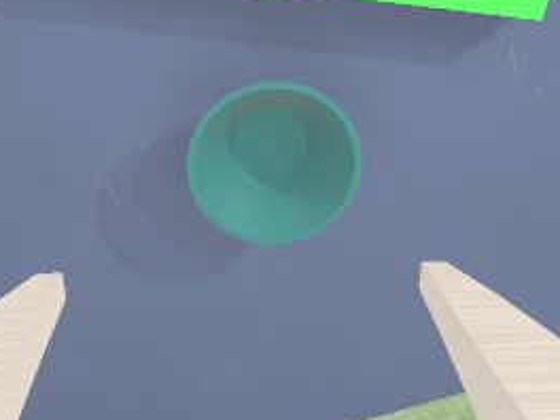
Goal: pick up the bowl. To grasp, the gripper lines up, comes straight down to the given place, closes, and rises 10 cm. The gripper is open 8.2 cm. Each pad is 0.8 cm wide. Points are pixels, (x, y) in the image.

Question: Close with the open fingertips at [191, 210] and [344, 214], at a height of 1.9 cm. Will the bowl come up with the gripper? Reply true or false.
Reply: false
